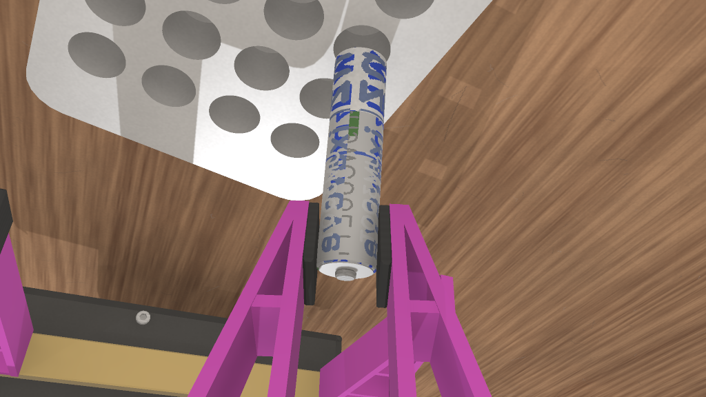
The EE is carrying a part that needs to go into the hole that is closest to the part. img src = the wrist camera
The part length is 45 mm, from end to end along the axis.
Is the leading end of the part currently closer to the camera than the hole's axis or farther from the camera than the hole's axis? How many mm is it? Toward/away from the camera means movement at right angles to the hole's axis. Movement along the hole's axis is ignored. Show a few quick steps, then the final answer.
Tip at (361, 62), hole at (361, 49)
Gap along the axis ≈ 2.6 mm
Pushed straight in, it lands at (361, 54)
Its miss has a component of 4.4 px farther from the camera
Scale that way ≈ 4.05 px/mm
Offset = 4.4 / 4.05 = 1.1 mm
Answer: Farther, 1.1 mm

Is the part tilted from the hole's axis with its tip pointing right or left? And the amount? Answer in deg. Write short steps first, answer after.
Tip at (361, 62)
30 mm back along its center line: (351, 197)
If it were straight, that would be at (355, 171)
The difference has a component of 3.6 px left
At about 5.67 px/mm, that's 3.6 / 5.67 = 0.6 mm
Its rear end leans asin(0.6 / 30) = 1° that way, so its tip points right
Answer: Right, 1 degree

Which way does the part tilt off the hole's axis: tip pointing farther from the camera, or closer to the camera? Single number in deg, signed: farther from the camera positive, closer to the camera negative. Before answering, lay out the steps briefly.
Tip at (361, 62)
30 mm back along its center line: (351, 197)
If it were straight, that would be at (355, 171)
The difference has a component of 30.8 px farther from the camera
At about 3.72 px/mm, that's 30.8 / 3.72 = 8.3 mm
Its rear end leans asin(8.3 / 30) = 16° that way, so its tip points closer to the camera
Answer: -16
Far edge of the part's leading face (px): (360, 76)
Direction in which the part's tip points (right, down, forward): [0.06, -0.91, 0.40]
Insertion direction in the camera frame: [0.04, -0.77, 0.64]
